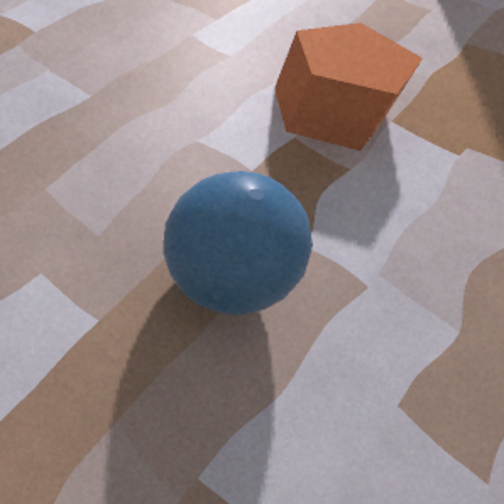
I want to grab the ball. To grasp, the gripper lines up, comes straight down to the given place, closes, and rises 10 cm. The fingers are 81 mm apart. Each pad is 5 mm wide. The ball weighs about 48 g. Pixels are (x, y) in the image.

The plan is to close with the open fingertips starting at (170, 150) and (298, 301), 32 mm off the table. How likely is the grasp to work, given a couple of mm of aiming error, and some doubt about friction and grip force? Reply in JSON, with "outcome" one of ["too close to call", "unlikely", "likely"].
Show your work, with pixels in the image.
Way in: clear.
The fingers overlap it by 22 mm from their tips.
Width at the pads: 51 mm
Once gripped, the pads press on it about 10° from head-on.
Weight: about 48 g
Center of mass: (234, 243), 1 mm horizontally from the middle of where it's gripped
The pads can hold that.
Answer: {"outcome": "likely"}
